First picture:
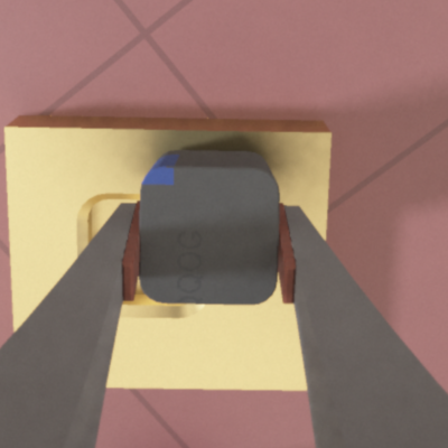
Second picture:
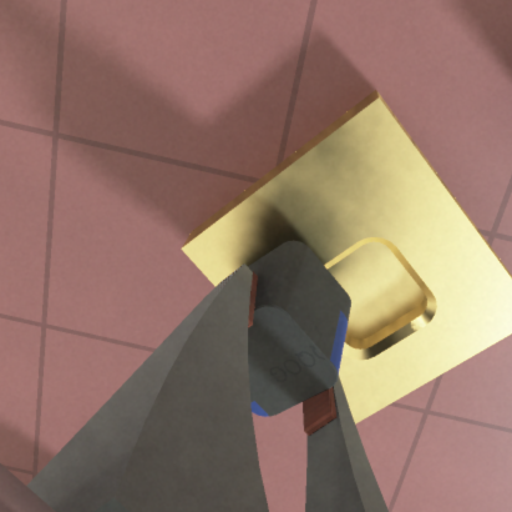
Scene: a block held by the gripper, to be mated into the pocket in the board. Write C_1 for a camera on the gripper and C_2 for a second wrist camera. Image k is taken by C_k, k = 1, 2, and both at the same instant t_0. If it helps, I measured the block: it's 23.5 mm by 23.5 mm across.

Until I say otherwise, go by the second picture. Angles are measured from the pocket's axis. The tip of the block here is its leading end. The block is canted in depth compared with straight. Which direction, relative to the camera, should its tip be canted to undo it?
Away from the camera
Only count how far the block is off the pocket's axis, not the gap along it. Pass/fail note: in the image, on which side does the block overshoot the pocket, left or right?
Left
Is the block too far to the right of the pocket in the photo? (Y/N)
N
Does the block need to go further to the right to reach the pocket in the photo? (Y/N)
Y
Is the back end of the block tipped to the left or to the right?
left
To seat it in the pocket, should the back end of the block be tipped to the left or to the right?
right
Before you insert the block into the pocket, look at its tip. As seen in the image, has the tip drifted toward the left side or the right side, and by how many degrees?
The right side, 6.5 degrees
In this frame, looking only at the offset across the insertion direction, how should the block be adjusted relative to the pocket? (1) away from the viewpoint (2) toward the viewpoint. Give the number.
1
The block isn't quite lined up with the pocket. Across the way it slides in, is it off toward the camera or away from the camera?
toward
